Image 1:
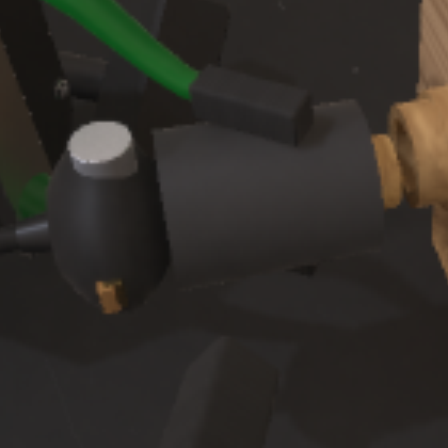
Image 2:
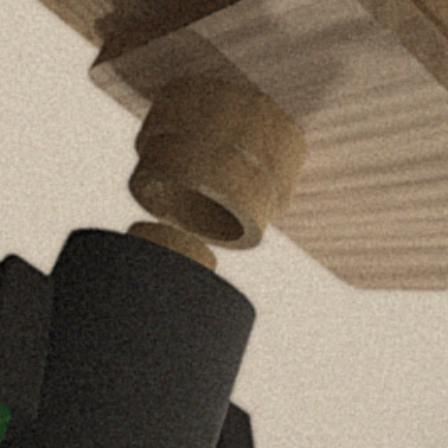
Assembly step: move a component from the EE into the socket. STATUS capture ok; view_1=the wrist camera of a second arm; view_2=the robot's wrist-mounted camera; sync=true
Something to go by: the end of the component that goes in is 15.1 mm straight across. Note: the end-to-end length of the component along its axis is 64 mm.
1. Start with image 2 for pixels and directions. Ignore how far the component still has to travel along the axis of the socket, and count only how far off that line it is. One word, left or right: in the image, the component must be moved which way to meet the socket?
right
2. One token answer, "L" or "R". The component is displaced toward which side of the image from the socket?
L
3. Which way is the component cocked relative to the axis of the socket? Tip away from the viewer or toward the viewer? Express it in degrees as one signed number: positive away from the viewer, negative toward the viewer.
-1
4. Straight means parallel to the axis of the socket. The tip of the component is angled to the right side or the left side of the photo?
It is angled to the left side.
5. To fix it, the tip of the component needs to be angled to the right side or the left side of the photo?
It needs to be angled to the right side.
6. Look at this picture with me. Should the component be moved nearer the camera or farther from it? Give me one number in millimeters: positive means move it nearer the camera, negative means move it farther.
+5 mm
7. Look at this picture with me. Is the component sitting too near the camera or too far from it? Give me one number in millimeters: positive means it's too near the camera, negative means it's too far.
-5 mm
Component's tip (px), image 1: (391, 170)
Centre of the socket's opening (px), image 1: (403, 156)
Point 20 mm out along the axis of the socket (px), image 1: (309, 176)
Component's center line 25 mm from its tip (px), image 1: (268, 192)
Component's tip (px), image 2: (173, 243)
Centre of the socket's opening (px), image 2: (192, 212)
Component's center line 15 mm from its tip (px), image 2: (135, 338)
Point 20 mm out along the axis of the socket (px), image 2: (137, 338)
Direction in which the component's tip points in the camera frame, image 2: [0.37, -0.77, 0.51]
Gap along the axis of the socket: 4 mm
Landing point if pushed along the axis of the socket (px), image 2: (183, 221)
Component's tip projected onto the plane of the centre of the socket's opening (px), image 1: (410, 166)
